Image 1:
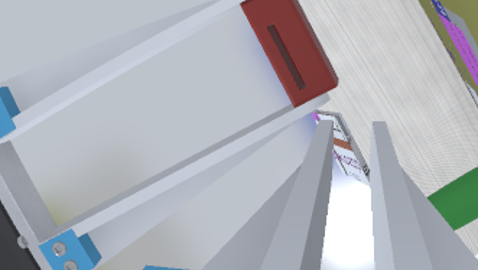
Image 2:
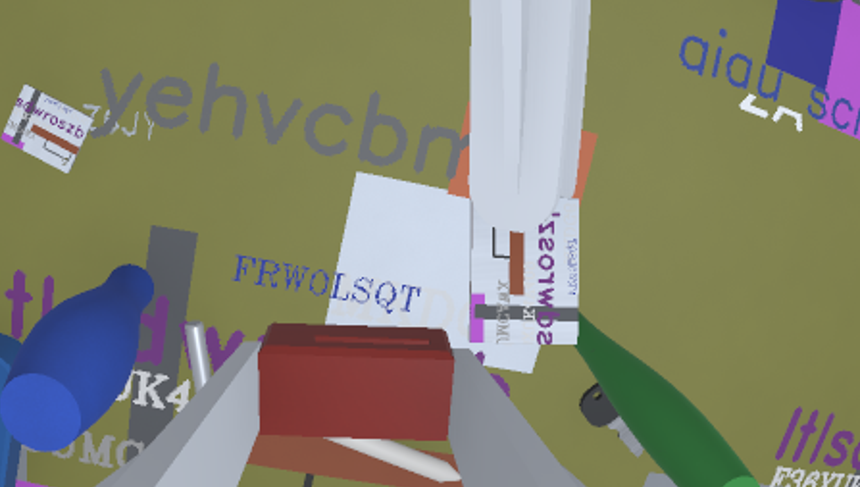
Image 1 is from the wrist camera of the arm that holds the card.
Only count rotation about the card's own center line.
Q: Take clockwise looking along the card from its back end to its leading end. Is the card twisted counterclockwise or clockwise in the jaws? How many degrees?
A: Counterclockwise, 29.5 deg
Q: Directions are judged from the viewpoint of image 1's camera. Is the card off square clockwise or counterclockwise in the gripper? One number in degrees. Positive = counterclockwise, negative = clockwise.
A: 29.5
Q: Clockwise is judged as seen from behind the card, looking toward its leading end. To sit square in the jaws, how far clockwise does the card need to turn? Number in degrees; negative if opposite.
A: 29.5
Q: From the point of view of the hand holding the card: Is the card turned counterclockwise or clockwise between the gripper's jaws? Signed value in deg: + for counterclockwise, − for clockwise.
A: 29.5
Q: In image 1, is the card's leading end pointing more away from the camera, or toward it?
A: Away
